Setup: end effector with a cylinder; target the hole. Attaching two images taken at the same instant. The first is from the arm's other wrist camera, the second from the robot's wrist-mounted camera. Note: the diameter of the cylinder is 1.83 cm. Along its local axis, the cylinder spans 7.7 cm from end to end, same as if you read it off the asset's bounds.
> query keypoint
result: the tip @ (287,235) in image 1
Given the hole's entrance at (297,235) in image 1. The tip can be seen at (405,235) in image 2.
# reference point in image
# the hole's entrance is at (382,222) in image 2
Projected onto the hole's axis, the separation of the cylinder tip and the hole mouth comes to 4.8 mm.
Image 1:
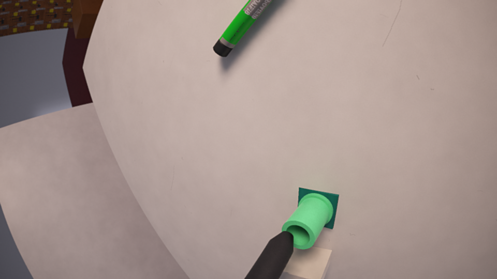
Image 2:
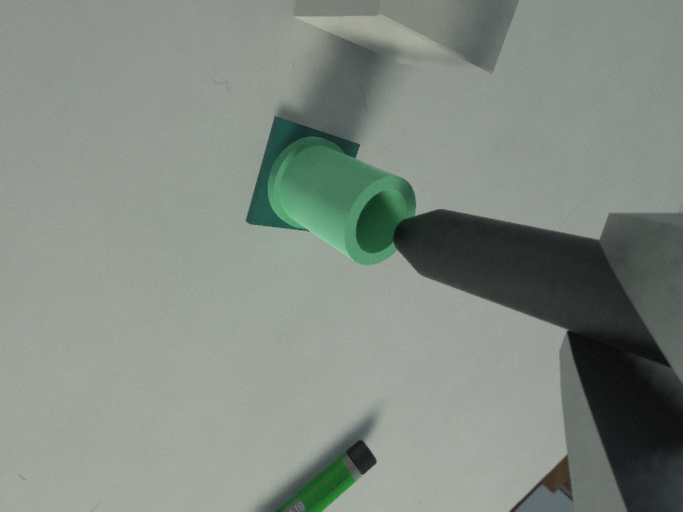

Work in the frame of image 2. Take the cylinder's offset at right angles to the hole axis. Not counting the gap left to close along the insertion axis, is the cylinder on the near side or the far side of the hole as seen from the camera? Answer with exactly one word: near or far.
far

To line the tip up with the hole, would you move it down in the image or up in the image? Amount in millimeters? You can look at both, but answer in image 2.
0 mm

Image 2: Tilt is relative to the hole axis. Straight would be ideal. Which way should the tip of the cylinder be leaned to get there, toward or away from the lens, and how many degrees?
Toward the lens, 6.5°

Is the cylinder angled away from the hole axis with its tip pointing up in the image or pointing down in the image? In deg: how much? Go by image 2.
Down, 9.2°

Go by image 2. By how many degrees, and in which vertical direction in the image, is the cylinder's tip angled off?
9.2° down
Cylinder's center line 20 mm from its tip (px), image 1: (275,257)
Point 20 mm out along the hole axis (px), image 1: (284,253)
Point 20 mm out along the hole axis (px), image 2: (436,251)
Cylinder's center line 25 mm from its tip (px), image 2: (481,256)
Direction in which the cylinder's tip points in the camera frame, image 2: [-0.60, -0.24, 0.77]
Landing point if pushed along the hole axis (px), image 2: (394,229)
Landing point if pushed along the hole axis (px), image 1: (290,231)
